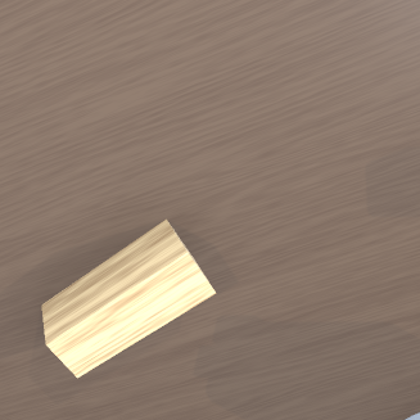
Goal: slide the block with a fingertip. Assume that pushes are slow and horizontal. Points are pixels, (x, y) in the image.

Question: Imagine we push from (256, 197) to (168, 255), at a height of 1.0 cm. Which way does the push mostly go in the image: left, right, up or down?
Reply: left

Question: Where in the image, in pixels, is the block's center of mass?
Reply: (121, 299)

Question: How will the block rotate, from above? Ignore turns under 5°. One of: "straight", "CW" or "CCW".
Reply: straight
